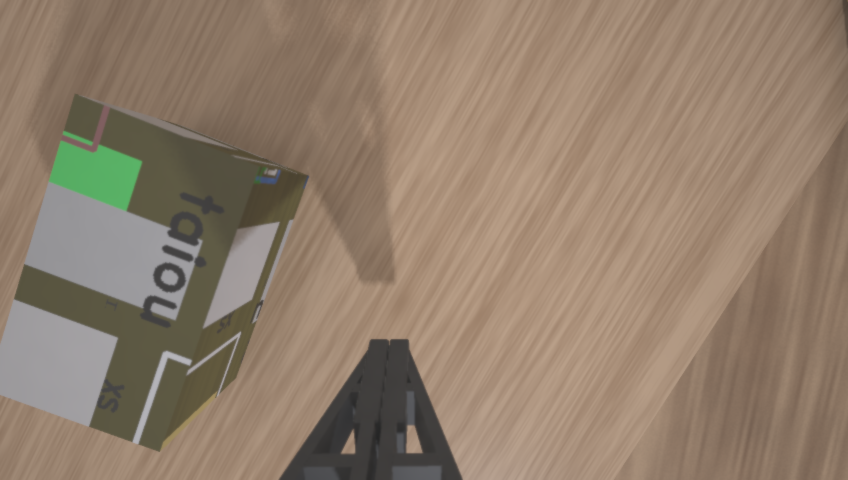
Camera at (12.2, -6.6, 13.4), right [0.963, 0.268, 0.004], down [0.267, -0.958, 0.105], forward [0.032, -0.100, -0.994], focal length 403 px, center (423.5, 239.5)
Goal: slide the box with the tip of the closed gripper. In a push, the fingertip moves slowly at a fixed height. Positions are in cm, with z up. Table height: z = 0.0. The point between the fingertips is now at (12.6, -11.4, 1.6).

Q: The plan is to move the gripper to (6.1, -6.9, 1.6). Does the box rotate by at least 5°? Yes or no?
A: Yes

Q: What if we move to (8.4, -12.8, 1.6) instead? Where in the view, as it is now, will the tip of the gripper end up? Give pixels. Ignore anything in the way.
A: (244, 364)

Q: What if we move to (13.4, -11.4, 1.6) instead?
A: (417, 362)

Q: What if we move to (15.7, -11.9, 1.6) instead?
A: (485, 398)
